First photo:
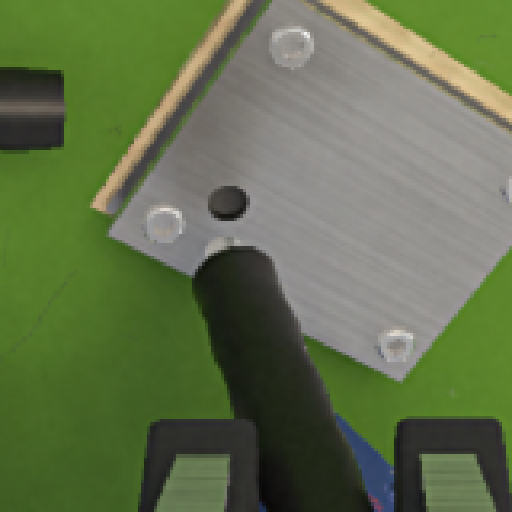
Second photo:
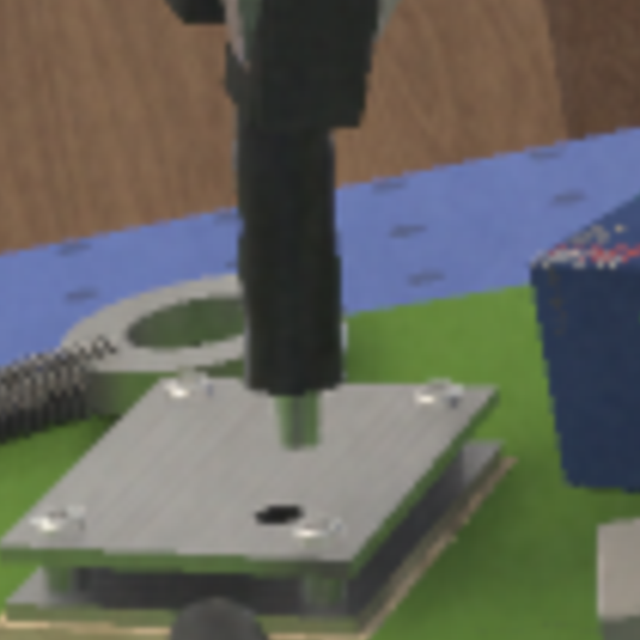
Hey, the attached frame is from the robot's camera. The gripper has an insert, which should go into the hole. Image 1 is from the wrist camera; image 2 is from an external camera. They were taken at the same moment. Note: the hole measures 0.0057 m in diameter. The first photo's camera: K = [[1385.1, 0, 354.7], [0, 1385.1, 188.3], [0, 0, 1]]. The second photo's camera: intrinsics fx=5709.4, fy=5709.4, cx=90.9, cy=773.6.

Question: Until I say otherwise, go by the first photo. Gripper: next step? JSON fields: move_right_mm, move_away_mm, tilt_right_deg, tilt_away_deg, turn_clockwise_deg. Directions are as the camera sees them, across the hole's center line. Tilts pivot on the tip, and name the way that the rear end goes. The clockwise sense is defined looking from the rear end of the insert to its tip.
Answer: {"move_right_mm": 2.4, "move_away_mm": -2.1, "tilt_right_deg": -4, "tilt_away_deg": -5, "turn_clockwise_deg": 0}
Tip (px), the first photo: [223, 251]
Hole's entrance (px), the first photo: [228, 203]
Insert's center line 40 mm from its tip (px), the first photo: [299, 453]
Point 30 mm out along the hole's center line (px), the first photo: [261, 321]
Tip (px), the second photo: [298, 443]
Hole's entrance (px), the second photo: [279, 515]
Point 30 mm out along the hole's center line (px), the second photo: [252, 260]
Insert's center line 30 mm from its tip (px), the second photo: [285, 176]
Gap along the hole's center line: 8.7 mm
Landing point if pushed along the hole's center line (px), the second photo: [305, 516]
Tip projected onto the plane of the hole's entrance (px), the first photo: [215, 220]
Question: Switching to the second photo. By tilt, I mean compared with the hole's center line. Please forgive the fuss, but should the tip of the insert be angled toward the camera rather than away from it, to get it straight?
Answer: No
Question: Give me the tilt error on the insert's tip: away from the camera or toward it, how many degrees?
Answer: Toward the camera, 5.5°
